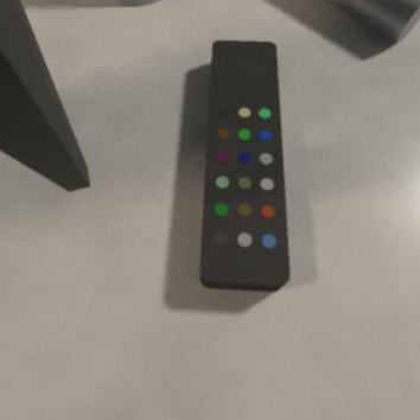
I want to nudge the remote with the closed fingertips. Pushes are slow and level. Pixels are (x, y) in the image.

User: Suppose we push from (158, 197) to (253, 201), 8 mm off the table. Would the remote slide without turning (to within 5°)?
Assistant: No

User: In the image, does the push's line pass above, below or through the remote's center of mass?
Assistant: Below it

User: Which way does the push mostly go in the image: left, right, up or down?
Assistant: right
